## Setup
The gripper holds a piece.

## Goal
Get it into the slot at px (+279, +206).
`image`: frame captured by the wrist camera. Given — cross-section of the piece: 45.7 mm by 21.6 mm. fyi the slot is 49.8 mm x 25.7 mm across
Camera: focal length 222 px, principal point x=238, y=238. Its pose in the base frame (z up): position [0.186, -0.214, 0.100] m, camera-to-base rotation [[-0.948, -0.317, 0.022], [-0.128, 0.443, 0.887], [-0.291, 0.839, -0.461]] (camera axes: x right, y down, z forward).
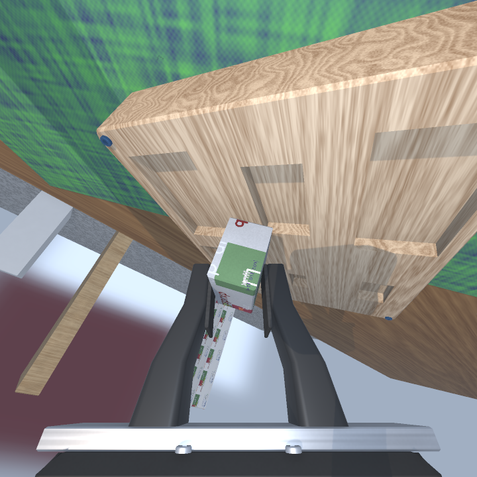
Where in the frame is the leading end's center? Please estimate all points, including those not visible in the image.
x=250, y=244
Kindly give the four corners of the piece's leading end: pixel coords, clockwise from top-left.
x=231, y=217, x=271, y=227, x=264, y=264, x=234, y=256
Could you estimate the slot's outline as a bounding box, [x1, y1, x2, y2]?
[240, 163, 310, 236]
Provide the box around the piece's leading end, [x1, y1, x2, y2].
[231, 217, 271, 264]
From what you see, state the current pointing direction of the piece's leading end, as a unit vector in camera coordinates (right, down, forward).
[0.30, -0.83, 0.48]
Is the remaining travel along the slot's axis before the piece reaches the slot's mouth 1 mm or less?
No
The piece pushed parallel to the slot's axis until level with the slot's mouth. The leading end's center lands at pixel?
x=255, y=228
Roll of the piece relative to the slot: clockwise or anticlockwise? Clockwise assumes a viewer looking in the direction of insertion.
Clockwise
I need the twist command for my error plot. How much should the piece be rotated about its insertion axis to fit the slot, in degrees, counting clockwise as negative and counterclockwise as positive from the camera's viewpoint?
17°
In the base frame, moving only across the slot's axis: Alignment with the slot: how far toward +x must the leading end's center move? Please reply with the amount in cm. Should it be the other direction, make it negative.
-0.7
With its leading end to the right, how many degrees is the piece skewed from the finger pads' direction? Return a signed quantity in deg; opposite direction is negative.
17
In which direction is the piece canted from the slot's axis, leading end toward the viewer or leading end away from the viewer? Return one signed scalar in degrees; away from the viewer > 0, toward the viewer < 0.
1
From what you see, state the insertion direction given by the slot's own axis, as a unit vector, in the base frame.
[0.00, 0.00, -1.00]
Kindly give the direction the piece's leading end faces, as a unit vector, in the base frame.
[-0.01, 0.02, -1.00]
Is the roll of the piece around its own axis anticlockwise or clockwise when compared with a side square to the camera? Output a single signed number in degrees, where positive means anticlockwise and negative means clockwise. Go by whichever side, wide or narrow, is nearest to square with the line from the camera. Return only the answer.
7
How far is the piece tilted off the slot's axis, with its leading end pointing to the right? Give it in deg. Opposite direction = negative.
1
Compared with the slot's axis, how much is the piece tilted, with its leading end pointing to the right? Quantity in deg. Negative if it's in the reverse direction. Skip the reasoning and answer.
1
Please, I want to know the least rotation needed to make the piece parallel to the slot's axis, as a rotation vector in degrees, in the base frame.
[-1, -1, 0]
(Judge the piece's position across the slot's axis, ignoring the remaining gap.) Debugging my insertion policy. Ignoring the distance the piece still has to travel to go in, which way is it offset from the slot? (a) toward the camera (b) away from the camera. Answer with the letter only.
b
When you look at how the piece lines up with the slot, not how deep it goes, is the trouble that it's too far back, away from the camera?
Yes
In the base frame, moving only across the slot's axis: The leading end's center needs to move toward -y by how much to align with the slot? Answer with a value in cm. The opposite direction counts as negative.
2.7
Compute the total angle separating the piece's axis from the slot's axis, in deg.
1 deg
